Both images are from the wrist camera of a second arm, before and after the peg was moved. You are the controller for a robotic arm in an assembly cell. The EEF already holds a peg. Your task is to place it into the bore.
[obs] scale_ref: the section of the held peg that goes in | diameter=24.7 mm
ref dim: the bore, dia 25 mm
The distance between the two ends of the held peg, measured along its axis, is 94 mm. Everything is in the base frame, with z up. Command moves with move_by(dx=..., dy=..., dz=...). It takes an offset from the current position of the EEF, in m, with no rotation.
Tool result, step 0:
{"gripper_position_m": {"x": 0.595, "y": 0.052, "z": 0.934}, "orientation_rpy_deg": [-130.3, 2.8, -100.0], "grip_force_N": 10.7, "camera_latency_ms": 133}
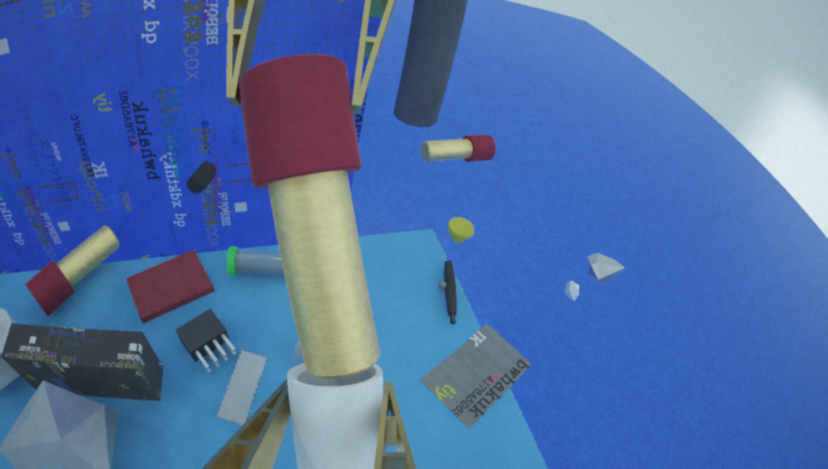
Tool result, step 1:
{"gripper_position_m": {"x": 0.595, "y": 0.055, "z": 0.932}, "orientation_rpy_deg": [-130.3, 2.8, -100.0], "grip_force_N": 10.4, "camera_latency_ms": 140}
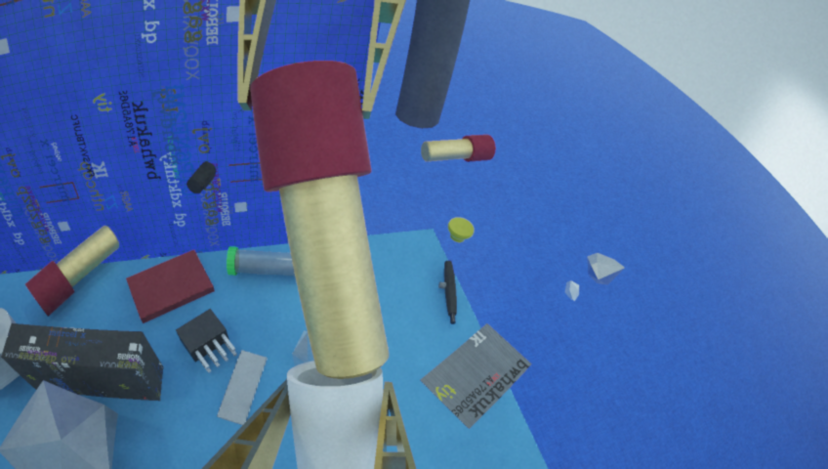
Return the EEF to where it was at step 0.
move_by(dx=0.000, dy=-0.003, dz=0.002)
